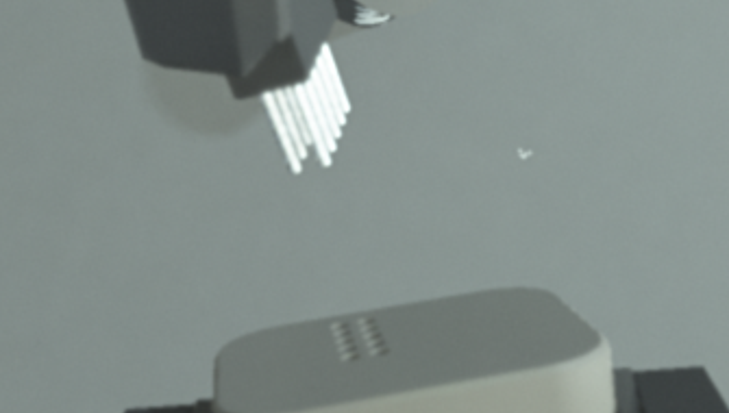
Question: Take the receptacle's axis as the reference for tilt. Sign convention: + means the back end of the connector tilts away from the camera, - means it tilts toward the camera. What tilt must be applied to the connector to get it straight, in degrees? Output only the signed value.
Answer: +15.3
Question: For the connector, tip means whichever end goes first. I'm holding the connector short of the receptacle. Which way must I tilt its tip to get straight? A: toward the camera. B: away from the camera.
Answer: A
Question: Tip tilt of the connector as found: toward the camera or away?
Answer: As found, the tip is tilted 15.3° away from the camera.
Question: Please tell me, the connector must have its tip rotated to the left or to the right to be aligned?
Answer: To the left.
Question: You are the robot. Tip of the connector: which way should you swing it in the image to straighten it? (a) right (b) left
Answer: b
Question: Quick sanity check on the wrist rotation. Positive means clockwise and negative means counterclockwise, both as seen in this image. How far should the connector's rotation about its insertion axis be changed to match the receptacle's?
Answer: -18.8°
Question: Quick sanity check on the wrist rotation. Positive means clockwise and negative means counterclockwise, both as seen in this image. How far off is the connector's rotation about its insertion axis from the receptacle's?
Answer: 18.8°
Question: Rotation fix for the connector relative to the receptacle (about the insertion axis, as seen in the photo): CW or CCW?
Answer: CCW
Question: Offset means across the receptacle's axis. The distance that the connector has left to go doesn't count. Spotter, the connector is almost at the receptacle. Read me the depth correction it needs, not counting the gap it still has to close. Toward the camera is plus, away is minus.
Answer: -2 mm
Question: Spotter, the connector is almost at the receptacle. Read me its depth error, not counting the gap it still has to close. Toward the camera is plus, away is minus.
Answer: +2 mm
